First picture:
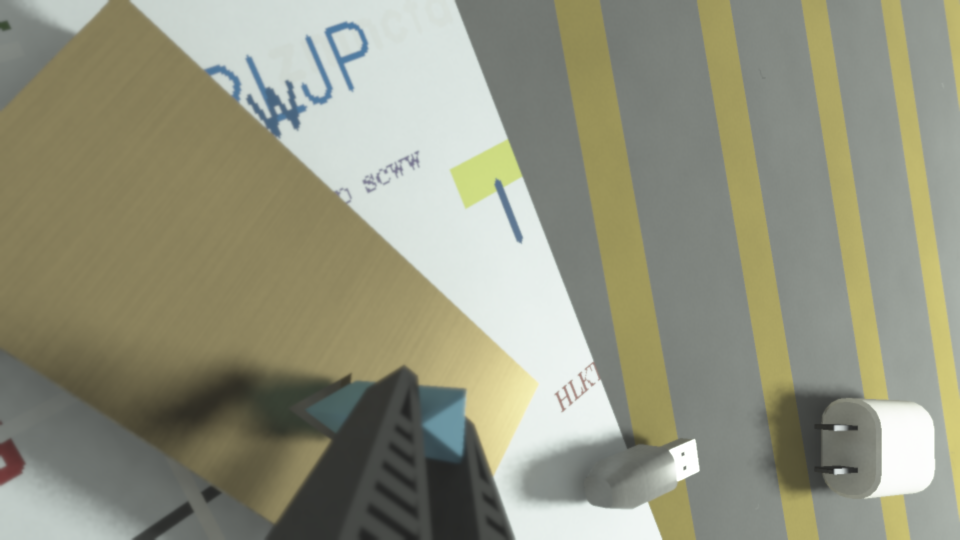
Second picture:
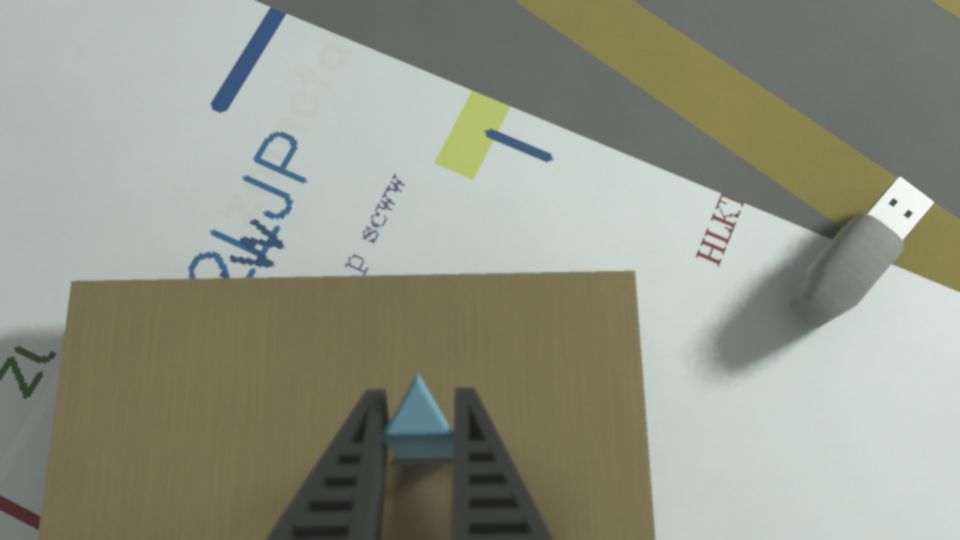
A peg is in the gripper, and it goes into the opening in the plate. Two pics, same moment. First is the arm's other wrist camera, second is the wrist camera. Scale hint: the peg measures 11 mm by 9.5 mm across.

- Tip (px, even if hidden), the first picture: (335, 411)
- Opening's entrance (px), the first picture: (328, 410)
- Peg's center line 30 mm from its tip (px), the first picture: (441, 424)
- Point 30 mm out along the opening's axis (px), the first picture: (432, 423)
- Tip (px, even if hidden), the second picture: (430, 440)
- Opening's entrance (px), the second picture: (427, 442)
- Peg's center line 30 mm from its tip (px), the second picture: (418, 417)
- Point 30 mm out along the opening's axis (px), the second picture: (415, 420)
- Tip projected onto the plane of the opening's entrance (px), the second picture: (430, 440)
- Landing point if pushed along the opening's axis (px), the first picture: (331, 410)

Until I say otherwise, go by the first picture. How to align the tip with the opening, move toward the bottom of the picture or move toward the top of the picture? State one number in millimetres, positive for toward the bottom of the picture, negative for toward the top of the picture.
0.0

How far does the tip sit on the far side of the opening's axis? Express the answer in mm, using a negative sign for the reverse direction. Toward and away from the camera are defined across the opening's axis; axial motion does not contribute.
0.6
